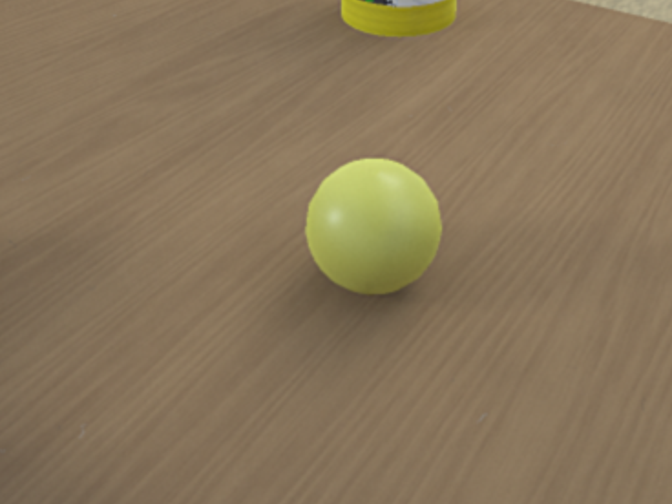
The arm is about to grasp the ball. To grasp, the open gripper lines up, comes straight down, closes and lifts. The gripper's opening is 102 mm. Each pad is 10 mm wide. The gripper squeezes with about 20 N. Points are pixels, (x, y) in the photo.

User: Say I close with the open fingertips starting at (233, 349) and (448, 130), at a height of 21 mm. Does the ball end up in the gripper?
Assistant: Yes.
